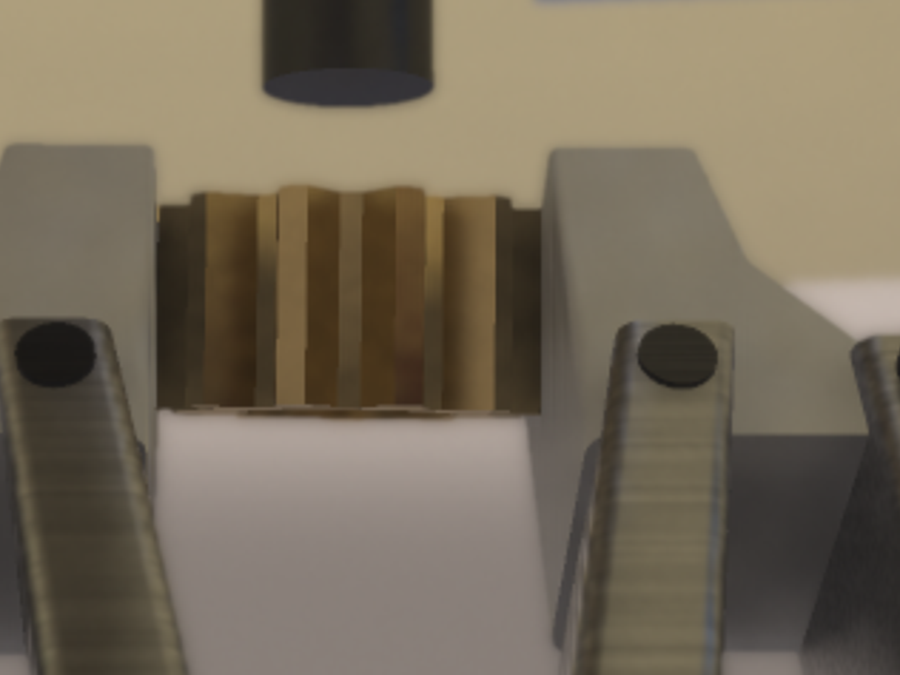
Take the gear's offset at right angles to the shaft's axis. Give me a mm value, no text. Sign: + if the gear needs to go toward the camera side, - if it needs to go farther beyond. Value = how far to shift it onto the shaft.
4.3
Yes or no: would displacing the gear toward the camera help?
Yes
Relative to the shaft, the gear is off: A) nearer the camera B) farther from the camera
B
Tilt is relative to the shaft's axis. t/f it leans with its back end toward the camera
false
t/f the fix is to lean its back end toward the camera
true
